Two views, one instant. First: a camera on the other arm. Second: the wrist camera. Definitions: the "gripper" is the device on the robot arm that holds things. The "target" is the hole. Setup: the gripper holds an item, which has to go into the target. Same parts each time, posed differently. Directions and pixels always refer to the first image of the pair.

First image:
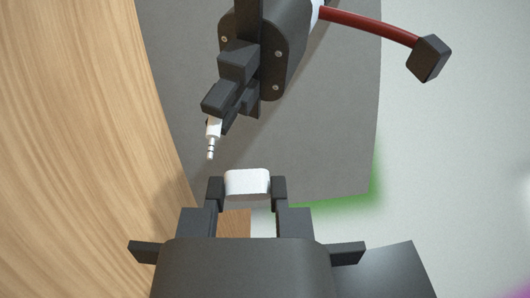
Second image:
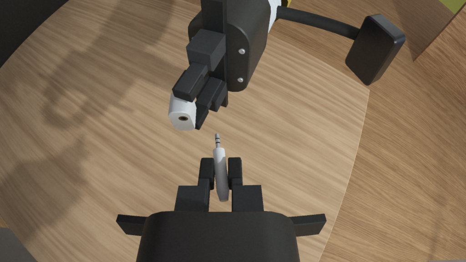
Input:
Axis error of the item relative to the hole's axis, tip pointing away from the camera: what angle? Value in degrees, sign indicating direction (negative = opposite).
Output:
6.7
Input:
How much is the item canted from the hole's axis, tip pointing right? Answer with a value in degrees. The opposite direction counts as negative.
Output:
-6.5

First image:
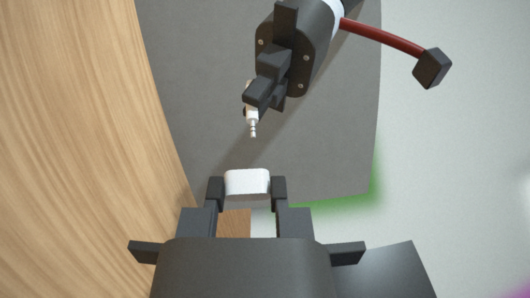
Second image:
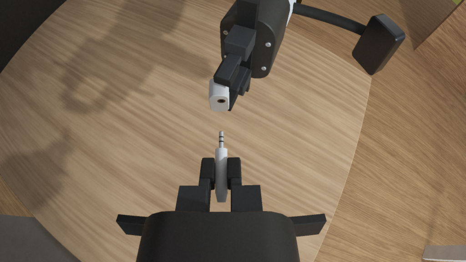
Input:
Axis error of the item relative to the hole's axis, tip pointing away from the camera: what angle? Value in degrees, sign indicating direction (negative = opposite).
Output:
0.0
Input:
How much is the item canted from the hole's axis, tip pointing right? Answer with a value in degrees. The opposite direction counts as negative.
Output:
0.0

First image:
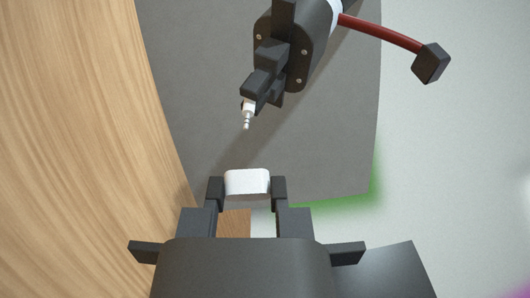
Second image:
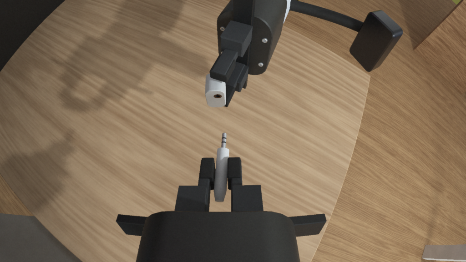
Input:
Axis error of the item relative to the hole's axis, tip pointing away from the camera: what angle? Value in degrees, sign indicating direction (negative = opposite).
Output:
-3.9
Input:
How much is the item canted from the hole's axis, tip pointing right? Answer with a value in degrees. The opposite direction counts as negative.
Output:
-8.6
